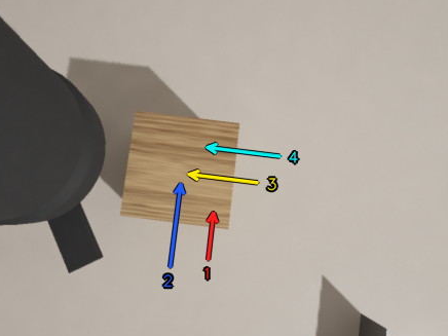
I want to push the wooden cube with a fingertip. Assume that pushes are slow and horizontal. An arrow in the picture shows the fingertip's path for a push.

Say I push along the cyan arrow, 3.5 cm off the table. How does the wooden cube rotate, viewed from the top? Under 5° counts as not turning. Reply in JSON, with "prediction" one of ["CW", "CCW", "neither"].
{"prediction": "CCW"}
